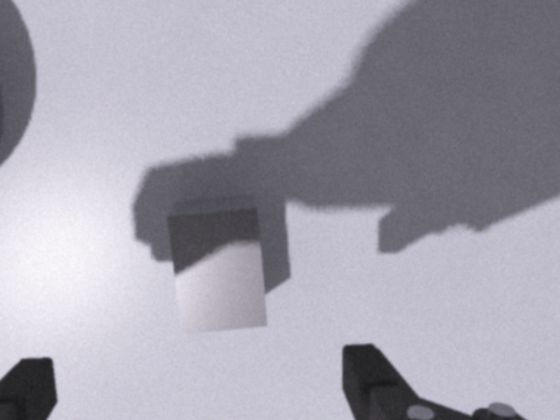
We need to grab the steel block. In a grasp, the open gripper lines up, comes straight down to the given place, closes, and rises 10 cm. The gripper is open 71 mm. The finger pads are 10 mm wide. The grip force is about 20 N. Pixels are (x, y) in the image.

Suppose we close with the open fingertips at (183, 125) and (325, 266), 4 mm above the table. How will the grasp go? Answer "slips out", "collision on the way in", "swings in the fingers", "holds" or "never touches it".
slips out
